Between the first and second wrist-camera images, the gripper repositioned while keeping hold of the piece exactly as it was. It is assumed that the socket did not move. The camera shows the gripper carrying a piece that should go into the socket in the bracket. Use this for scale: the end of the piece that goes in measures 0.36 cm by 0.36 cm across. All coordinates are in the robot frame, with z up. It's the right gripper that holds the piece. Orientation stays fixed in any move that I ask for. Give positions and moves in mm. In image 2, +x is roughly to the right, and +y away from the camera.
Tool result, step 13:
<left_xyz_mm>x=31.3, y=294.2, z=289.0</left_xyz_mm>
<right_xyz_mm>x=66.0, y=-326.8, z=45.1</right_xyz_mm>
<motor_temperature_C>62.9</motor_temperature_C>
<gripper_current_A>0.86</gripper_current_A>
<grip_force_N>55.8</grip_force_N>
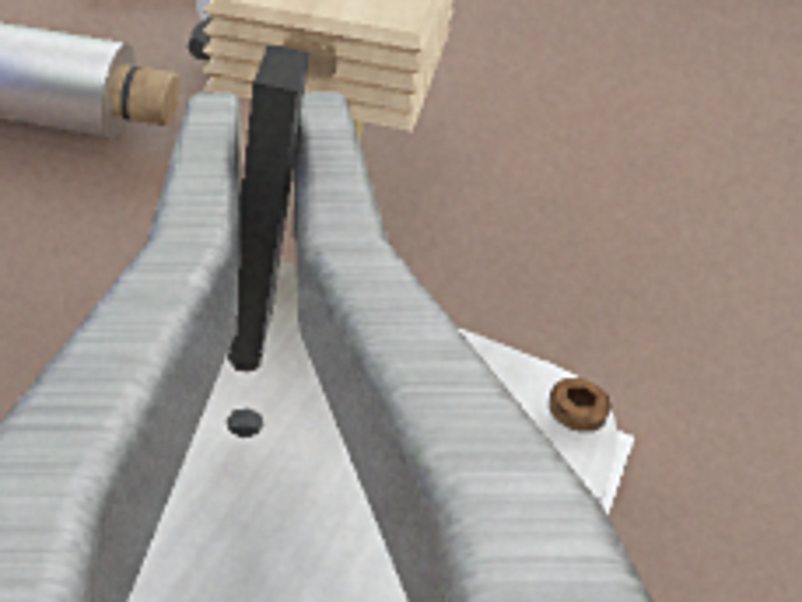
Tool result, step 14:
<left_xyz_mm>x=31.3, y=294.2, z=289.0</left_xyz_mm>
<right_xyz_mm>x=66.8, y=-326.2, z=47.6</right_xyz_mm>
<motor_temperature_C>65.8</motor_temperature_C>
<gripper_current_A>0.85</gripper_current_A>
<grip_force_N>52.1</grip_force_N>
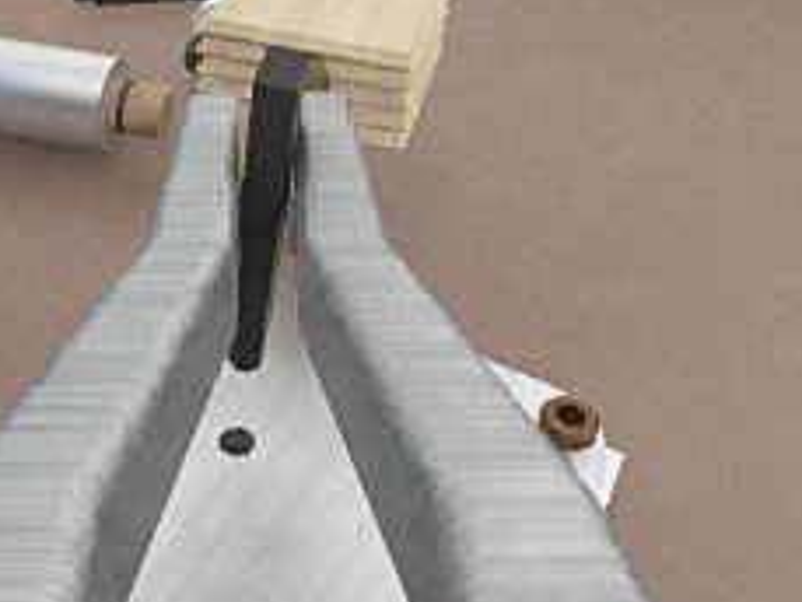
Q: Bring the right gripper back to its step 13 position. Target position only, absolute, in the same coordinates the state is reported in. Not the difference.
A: x=66.0, y=-326.8, z=45.1

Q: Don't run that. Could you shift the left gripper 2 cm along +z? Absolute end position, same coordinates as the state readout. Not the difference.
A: x=31.3, y=294.2, z=309.0

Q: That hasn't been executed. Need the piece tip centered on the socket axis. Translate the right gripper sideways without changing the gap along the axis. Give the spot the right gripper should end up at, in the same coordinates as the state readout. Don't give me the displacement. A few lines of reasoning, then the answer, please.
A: Now at x=66.8, y=-326.2, z=47.6
Move by x=-0.6, y=-1.1, z=0.0
x: 66.8 - 0.6 = 66.2
y: -326.2 - 1.1 = -327.3
z: 47.6 + 0.0 = 47.6
=> x=66.2, y=-327.3, z=47.6
